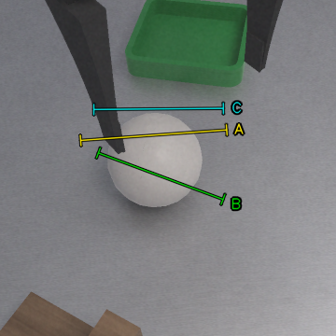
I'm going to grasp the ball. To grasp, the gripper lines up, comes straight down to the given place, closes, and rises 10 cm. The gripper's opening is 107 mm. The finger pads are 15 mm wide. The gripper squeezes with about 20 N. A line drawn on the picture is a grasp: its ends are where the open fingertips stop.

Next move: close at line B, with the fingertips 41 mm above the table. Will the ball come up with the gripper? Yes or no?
Yes
